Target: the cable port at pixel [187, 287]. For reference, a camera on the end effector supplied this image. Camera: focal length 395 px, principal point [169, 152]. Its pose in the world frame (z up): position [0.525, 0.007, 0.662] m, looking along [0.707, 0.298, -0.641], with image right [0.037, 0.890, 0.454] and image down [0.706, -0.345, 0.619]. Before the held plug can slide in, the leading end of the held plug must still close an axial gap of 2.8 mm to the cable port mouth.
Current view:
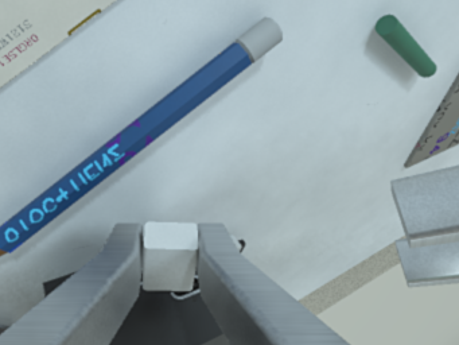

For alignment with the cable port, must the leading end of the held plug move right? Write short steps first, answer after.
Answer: Tip at [166, 286], cable port at [187, 287]
Gap along the axis ≈ 2.8 mm
Pushed straight in, it lands at [165, 290]
Its miss has a component of 20.1 px left
Scale that way ≈ 2.66 px/mm
Offset = 20.1 / 2.66 = 7.6 mm
=> Yes
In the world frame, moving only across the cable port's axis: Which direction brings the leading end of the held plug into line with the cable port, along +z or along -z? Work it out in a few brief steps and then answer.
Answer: Move right ≈ 7.5 mm, along [0.14, 0.74, 0.66]
Move farther from the camera ≈ 4.2 mm, along [0.12, 0.65, -0.75]
z: 7.5 × 0.66 + 4.2 × -0.75 = 1.8 mm
=> +z
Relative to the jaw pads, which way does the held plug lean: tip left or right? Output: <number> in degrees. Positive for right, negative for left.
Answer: -3
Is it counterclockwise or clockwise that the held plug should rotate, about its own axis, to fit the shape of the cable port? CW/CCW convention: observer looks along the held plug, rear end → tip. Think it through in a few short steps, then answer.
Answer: Across its tip, its midline runs from [151, 286] to [182, 287]
Matched to the cable port, that would run from [152, 293] to [180, 280]
So it's rolled about 27° clockwise
=> Counterclockwise
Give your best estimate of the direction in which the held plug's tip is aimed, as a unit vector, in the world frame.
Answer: [1.00, -0.08, -0.02]
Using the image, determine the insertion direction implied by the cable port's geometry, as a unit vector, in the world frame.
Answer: [0.98, -0.19, 0.00]
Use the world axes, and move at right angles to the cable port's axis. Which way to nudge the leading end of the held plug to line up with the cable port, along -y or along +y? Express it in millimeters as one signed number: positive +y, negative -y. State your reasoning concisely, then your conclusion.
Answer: Move right ≈ 7.5 mm, along [0.14, 0.74, 0.66]
Move farther from the camera ≈ 4.2 mm, along [0.12, 0.65, -0.75]
y: 7.5 × 0.74 + 4.2 × 0.65 = 8.3 mm
=> +8.3
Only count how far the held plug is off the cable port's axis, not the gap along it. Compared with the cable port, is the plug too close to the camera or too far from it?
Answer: Too close
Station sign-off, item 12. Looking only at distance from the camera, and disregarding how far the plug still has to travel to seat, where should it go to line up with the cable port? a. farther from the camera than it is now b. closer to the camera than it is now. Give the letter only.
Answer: a
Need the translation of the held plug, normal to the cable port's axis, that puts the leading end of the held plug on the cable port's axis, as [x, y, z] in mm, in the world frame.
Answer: [1.6, 8.3, 1.8]
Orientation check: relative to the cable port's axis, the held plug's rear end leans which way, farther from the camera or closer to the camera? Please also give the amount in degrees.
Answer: 5 deg closer
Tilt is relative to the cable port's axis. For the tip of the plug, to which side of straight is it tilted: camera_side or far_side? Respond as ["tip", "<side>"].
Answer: ["tip", "far_side"]
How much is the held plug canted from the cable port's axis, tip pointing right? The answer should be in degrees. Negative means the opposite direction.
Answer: +4
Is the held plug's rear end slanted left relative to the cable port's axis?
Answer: Yes
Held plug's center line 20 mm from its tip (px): [169, 258]
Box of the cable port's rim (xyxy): [172, 277, 202, 296]
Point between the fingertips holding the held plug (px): [169, 244]
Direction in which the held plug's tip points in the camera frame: [-0.05, 0.72, 0.69]
